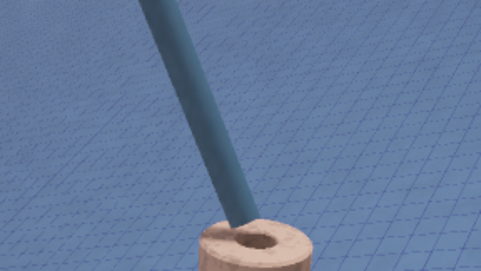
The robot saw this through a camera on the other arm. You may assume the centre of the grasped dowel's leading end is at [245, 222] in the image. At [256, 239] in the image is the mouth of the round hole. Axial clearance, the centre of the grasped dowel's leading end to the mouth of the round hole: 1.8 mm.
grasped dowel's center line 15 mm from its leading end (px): [198, 103]
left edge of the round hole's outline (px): [236, 238]
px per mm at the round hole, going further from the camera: 3.2
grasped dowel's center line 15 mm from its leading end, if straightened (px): [253, 99]
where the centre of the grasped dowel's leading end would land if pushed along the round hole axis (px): [244, 235]

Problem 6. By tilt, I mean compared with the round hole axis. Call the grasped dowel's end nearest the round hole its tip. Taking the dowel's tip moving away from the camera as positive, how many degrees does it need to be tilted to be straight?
13°

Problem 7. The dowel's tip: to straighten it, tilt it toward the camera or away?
Away, by 13°.

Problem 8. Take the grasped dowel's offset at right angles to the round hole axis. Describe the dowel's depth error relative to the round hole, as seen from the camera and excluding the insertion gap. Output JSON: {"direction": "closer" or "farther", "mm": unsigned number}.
{"direction": "farther", "mm": 1}

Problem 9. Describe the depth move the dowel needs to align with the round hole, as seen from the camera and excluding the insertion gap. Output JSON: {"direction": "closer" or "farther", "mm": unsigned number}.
{"direction": "closer", "mm": 1}

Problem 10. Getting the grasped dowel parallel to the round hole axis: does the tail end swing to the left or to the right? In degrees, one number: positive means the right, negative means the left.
26

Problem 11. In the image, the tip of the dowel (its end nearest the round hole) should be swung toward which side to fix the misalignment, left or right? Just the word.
left
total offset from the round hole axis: 2 mm
